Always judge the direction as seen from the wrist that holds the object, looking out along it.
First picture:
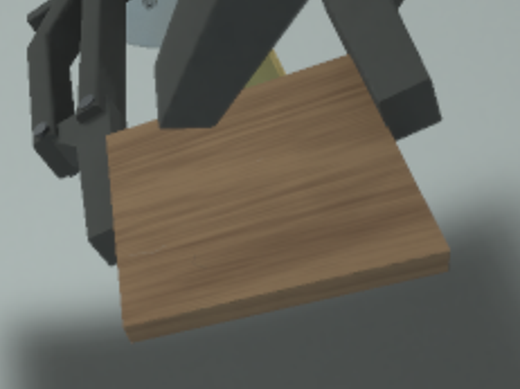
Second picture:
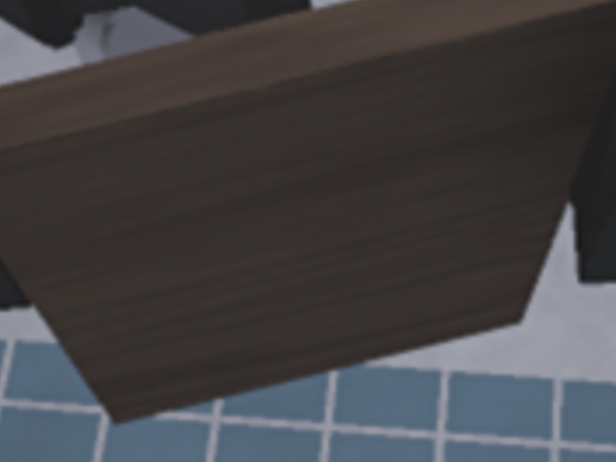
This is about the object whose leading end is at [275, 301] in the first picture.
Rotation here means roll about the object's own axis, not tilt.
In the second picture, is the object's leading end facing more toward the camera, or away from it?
Away

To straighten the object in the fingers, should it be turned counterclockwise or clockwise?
Clockwise

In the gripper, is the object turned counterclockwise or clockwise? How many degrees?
12 degrees counterclockwise
